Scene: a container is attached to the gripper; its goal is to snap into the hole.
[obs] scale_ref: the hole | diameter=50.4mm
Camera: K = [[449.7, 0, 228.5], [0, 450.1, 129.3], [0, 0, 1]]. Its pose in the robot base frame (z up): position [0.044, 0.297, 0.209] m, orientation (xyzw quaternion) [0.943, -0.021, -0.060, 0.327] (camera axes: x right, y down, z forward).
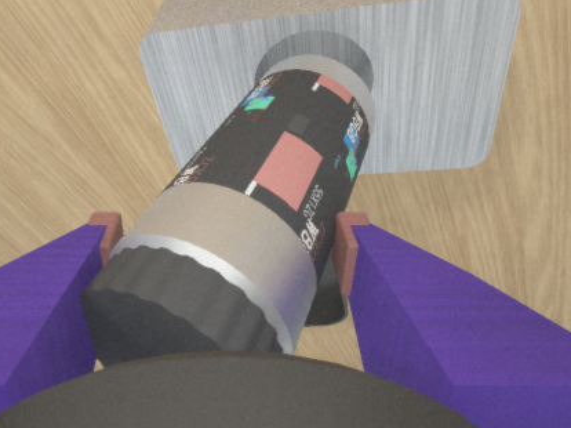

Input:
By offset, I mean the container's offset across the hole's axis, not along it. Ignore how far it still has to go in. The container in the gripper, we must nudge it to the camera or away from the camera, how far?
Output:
To the camera, 2.2 mm.

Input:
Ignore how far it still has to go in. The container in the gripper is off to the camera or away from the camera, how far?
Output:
Away from the camera, 2.2 mm.

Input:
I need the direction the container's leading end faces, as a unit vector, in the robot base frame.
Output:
[0.33, -0.09, -0.94]

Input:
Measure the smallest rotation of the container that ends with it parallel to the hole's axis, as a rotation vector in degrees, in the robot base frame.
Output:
[6, 19, 0]

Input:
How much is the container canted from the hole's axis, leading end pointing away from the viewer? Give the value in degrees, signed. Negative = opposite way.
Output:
8

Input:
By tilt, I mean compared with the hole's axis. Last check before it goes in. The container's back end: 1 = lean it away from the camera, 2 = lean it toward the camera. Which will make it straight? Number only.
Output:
1

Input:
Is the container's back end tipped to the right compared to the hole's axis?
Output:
no
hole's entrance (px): x=312, y=84
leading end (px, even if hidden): x=314, y=109
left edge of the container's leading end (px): x=263, y=106
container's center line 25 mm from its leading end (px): x=295, y=141
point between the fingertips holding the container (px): x=228, y=235
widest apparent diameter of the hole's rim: 119 px
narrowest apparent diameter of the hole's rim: 99 px
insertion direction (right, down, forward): [0.10, -0.62, 0.78]
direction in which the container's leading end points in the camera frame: [0.42, -0.51, 0.75]
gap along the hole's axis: 15.4 mm
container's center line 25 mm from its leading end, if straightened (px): x=317, y=149
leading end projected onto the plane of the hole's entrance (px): x=312, y=88
